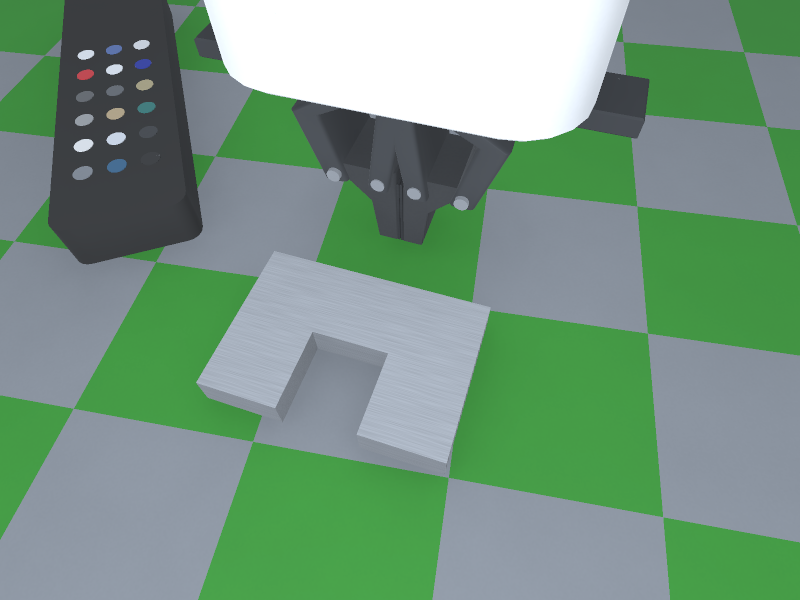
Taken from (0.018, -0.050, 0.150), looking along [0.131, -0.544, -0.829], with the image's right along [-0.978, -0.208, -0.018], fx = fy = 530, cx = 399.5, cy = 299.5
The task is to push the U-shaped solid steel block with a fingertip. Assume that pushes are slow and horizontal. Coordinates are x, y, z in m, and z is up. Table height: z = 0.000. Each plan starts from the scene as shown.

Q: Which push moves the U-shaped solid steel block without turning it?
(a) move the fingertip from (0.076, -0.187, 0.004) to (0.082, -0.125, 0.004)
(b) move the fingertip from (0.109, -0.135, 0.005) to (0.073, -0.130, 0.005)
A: (b)

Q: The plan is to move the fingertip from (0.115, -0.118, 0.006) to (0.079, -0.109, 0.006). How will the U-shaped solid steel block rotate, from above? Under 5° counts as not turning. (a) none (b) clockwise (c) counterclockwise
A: c

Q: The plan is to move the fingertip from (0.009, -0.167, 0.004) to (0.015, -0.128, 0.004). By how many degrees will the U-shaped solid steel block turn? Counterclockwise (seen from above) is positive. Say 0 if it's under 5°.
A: -28
